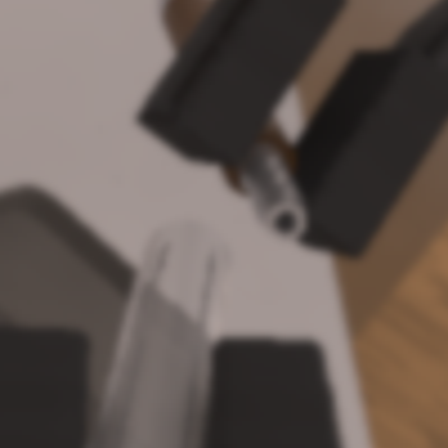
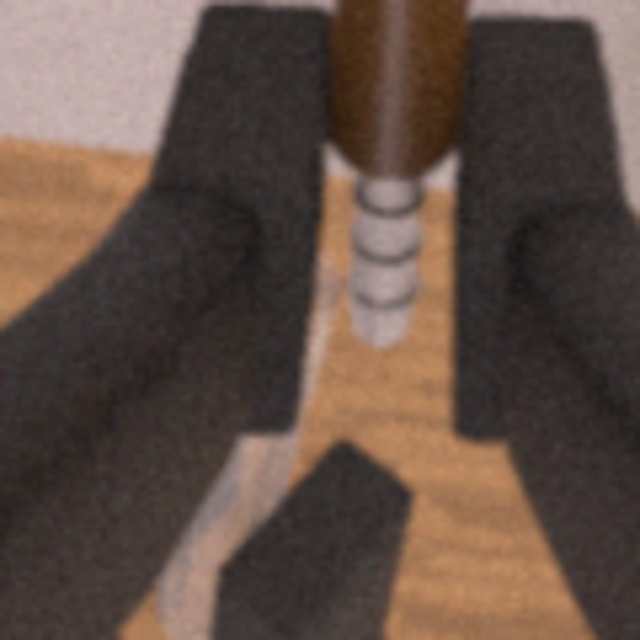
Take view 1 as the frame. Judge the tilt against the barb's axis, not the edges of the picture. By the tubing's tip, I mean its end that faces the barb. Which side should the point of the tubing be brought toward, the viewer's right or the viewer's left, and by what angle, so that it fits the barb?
The viewer's left, 10°

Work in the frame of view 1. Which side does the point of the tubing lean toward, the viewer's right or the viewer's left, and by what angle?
The viewer's right, 10°

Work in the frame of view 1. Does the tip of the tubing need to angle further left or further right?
Further left

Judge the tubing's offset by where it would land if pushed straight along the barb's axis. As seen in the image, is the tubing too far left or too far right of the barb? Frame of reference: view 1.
Too far left

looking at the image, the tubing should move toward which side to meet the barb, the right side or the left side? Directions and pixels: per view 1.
the right side

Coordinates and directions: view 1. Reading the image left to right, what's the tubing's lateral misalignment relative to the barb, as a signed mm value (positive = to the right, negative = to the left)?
-10.5 mm
